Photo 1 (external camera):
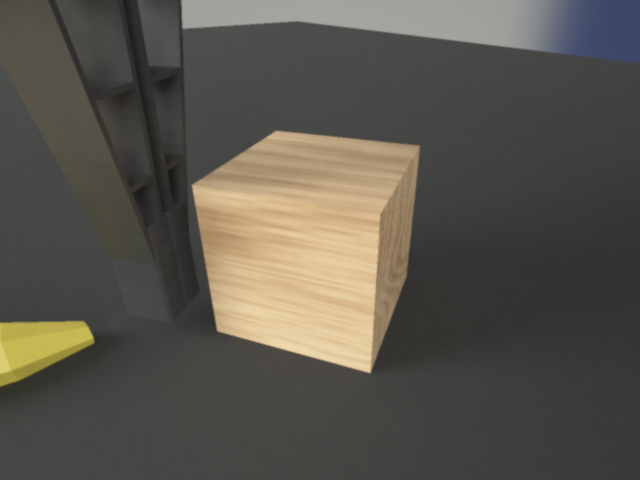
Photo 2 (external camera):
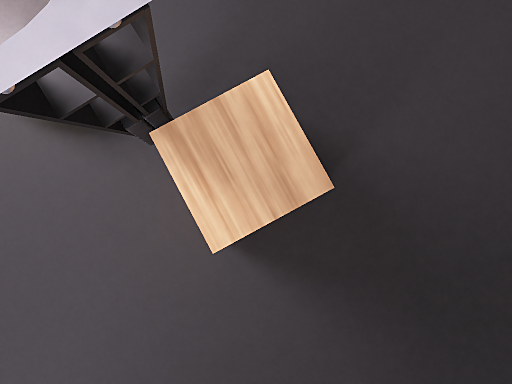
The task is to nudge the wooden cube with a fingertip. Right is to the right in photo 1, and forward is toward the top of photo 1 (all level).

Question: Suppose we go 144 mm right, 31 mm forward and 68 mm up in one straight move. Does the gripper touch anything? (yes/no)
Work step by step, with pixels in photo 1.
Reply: Path of the gripper's tip: (165, 302) to (540, 101)
Height above the table: 10 mm to 78 mm
After 15 mm, a finger hits the wooden cube at (212, 297).
Answer: yes
